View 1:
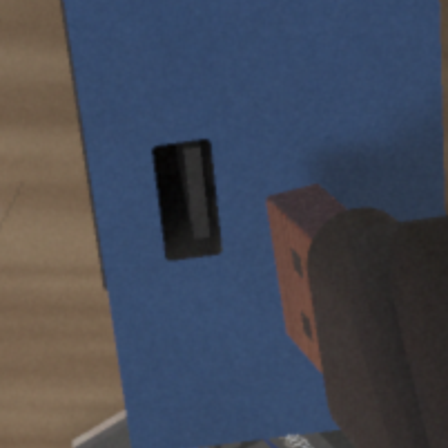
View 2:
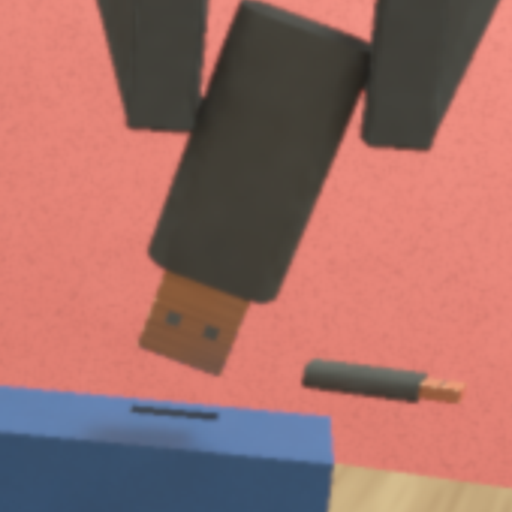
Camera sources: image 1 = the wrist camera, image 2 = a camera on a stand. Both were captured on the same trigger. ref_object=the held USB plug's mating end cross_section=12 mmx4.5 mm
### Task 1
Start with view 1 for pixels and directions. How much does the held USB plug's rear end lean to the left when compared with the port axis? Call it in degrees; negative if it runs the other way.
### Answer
-14
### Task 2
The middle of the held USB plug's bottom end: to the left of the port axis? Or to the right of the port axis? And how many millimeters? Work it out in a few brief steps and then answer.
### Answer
Tip at x=302, y=258, port at x=187, y=201
Gap along the axis ≈ 9.4 mm
Pushed straight in, it lands at x=280, y=184
Its miss has a component of 94.3 px to the right
Scale that way ≈ 12.09 px/mm
Offset = 94.3 / 12.09 = 7.8 mm
Answer: Right, 7.8 mm
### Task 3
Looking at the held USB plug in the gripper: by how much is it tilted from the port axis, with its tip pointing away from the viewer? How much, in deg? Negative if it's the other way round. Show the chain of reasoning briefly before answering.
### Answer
Tip at x=302, y=258
10 mm back along its center line: x=352, y=310
If it were straight, that would be at x=327, y=347
The difference has a component of 24.9 px toward the viewer
At about 10.13 px/mm, that's 24.9 / 10.13 = 2.5 mm
Its rear end leans asin(2.5 / 10) = 14° that way, so its tip points away from the viewer
Answer: 14
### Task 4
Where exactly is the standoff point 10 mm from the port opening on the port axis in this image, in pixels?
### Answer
x=204, y=280
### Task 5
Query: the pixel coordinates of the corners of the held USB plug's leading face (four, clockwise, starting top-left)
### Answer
x=264, y=195, x=318, y=181, x=339, y=320, x=285, y=334
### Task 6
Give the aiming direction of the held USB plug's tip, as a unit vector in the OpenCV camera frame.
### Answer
[-0.17, -0.21, 0.96]
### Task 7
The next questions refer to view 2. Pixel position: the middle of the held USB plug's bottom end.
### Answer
x=179, y=356
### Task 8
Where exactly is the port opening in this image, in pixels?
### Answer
x=174, y=413
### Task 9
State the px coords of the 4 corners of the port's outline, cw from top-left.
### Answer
x=132, y=405, x=219, y=413, x=217, y=420, x=129, y=412
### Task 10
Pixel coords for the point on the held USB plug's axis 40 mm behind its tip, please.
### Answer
x=289, y=74
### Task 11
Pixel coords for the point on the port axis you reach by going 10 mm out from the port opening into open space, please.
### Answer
x=180, y=342
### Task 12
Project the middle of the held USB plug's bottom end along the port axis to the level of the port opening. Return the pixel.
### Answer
x=173, y=425
